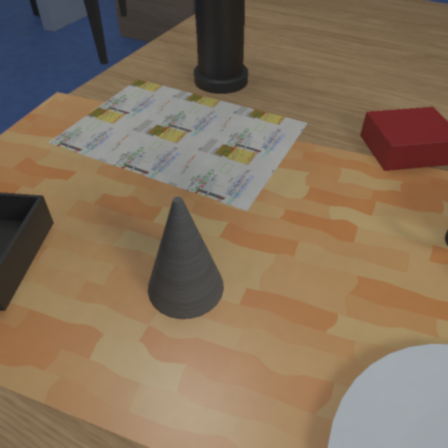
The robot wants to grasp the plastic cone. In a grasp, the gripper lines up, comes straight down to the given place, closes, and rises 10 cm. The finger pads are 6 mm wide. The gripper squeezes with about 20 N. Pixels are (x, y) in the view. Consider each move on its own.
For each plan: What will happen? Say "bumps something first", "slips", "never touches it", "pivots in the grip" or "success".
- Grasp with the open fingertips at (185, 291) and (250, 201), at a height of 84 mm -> never touches it
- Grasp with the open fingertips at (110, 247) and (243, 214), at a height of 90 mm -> slips
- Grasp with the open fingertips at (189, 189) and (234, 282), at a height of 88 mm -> never touches it
